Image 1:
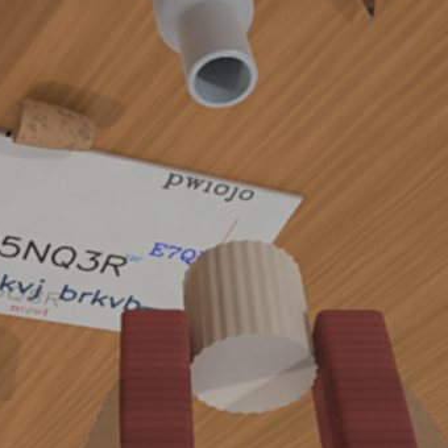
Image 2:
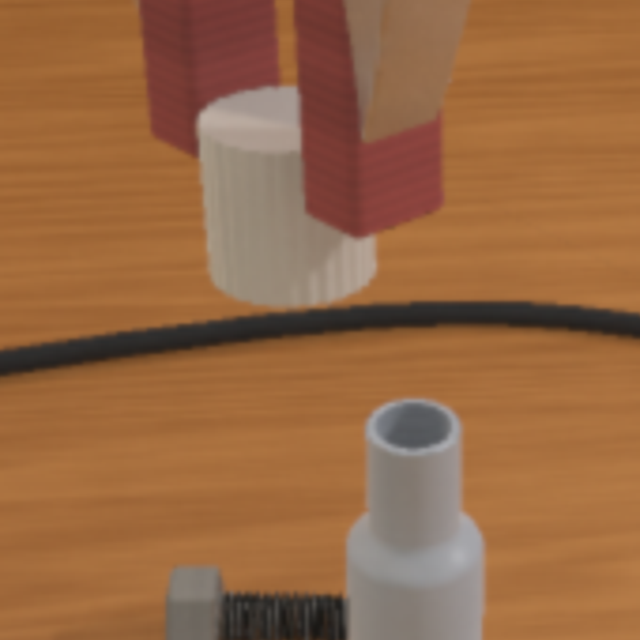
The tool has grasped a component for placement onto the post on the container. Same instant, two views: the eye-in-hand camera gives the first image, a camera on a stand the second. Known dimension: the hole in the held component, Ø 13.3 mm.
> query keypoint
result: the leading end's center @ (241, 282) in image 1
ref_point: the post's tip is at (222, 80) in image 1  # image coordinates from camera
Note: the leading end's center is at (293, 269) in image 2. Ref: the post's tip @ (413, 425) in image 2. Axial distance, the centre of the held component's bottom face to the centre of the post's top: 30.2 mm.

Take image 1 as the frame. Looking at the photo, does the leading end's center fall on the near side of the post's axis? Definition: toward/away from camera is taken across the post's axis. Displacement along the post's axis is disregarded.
No
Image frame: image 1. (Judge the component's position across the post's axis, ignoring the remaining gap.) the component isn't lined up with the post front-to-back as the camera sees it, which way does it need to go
forward, toward the camera
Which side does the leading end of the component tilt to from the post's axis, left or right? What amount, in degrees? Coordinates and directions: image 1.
Right, 5°
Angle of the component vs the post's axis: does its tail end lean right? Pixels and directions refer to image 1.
No
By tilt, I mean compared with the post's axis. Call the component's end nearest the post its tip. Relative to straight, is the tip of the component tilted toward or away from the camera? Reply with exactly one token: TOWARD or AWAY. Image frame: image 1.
AWAY
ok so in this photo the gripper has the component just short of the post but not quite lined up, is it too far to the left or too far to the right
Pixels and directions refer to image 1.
too far to the left
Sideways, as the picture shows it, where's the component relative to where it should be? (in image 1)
Too far left
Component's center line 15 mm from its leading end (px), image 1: (249, 355)
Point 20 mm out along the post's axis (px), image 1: (243, 159)
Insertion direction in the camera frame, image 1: [-0.10, -0.72, 0.68]
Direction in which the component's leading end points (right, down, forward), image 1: [0.00, -0.68, 0.73]
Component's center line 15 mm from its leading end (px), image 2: (285, 148)
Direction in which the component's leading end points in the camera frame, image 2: [-0.04, 0.84, 0.53]
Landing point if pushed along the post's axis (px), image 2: (303, 477)
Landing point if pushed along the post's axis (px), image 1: (212, 156)
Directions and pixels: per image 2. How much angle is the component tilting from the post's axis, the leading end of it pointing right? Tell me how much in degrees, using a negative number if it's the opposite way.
+1
